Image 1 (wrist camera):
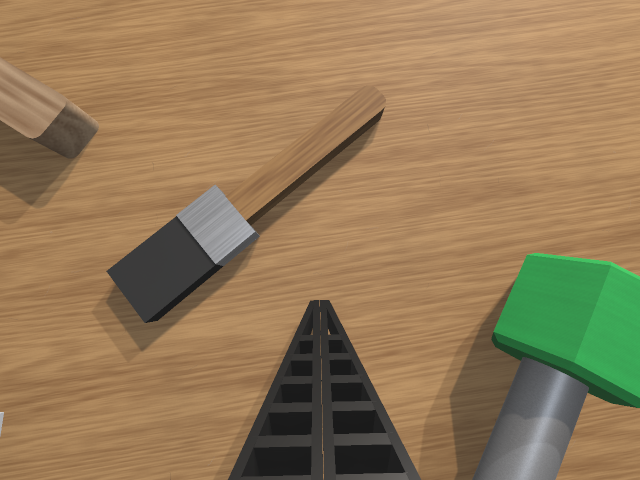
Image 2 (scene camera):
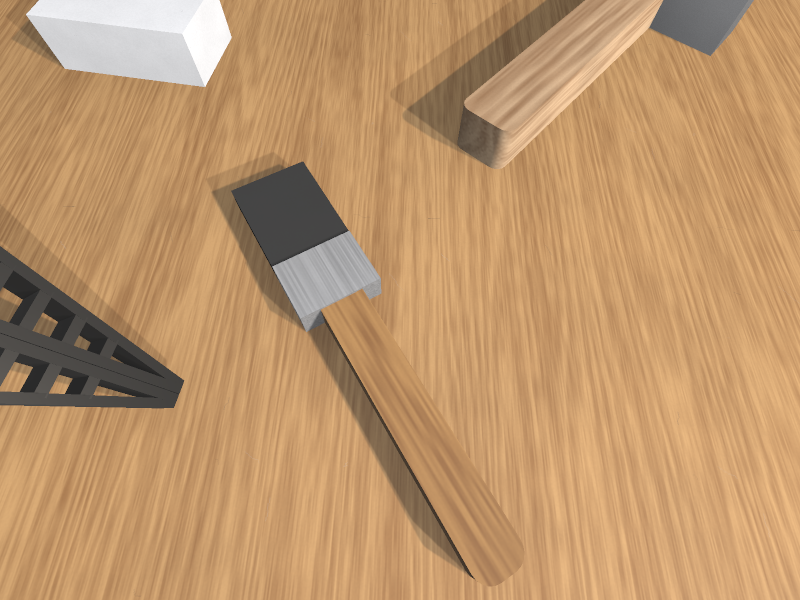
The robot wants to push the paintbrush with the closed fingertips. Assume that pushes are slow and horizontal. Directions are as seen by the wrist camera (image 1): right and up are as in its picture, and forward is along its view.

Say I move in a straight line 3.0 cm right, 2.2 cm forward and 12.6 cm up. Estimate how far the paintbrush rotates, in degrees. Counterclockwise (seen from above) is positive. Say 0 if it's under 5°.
9
